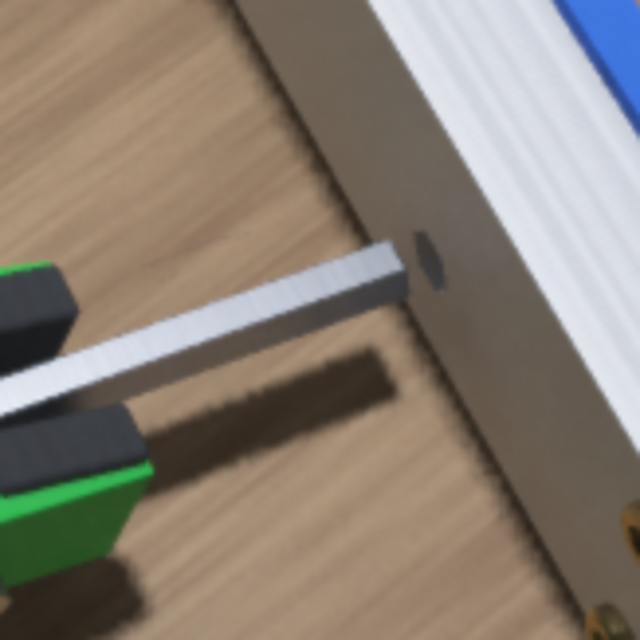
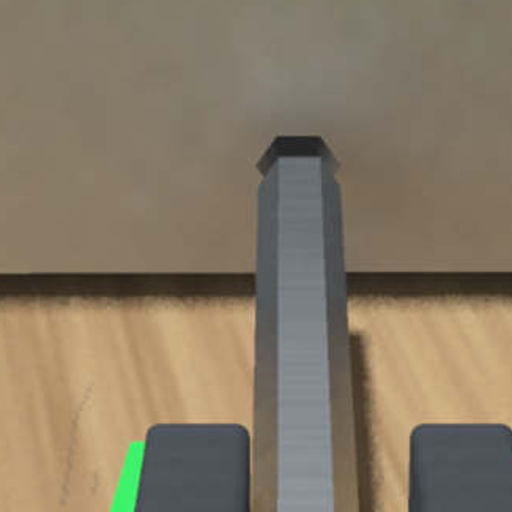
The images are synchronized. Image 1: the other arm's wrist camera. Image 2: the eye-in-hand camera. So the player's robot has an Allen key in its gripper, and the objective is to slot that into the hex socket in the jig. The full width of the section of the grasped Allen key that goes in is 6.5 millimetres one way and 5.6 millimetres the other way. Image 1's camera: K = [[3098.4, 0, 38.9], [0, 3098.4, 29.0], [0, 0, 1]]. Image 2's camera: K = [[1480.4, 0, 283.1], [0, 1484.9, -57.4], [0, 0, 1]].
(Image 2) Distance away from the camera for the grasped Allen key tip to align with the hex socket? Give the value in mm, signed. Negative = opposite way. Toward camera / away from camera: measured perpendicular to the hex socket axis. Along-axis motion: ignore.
1.3
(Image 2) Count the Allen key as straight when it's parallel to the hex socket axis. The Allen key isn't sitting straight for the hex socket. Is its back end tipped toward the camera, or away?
Toward
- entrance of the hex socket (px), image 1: [430, 261]
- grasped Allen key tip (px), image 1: [396, 268]
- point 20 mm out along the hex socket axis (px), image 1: [238, 335]
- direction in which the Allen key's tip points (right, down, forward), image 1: [0.92, -0.30, 0.25]
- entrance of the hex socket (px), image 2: [298, 165]
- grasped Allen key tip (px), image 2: [299, 183]
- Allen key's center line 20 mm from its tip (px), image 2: [302, 367]
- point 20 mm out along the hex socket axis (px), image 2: [301, 348]
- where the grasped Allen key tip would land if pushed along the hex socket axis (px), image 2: [298, 153]
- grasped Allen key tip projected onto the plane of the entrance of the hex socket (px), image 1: [431, 254]
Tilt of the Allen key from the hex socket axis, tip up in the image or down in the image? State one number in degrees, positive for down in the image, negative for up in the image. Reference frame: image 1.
1
